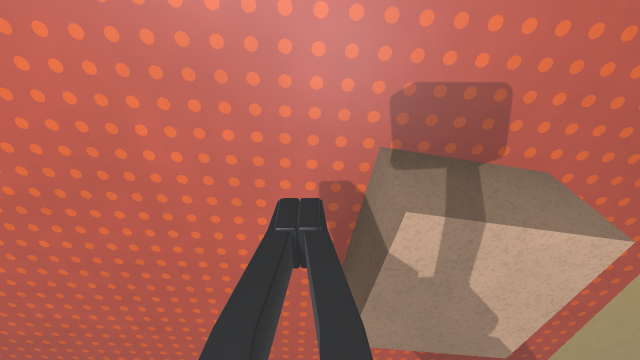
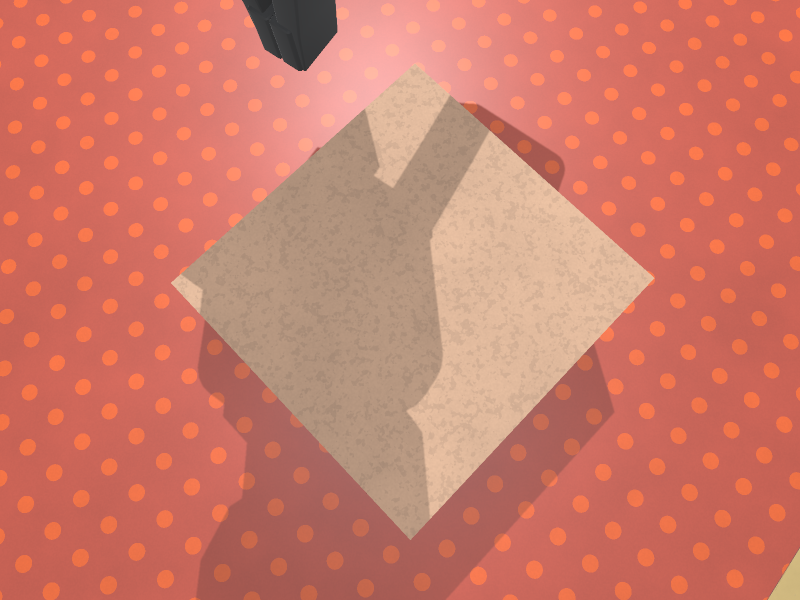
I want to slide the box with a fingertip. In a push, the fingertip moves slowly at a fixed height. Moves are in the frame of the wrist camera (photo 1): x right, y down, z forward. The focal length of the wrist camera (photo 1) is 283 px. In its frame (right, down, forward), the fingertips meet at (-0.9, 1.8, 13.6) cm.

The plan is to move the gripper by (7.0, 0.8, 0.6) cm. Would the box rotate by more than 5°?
Yes
